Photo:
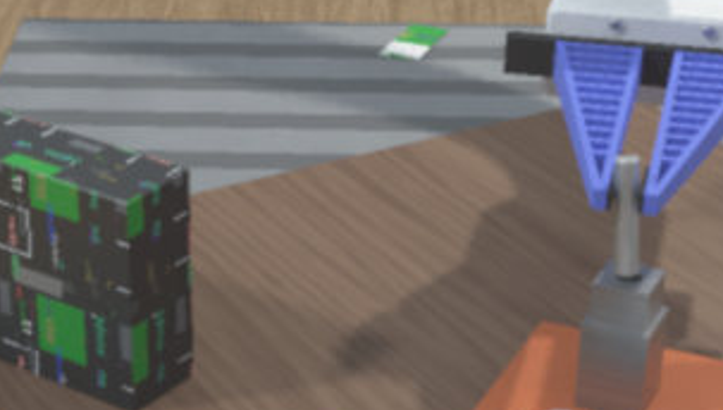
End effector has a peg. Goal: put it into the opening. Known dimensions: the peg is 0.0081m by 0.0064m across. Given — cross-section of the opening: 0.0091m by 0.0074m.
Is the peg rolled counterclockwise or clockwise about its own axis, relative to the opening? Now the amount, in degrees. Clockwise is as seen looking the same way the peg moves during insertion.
Hard to tell from this view: probably between 18 deg clockwise and 27 deg counterclockwise. I'd look again from closer, or from another side.
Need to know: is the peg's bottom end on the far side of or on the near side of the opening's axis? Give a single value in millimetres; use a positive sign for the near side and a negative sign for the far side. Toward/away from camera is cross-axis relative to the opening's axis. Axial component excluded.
1.0
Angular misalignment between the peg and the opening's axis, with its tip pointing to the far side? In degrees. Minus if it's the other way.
-6
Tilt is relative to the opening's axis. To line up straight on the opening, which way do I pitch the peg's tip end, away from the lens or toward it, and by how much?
Away from the lens, 6°
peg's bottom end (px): (626, 272)
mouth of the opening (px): (629, 276)
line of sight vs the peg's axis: 69 deg
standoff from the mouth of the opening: 1.9 mm
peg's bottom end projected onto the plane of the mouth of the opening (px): (626, 277)
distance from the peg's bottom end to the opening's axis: 1.4 mm
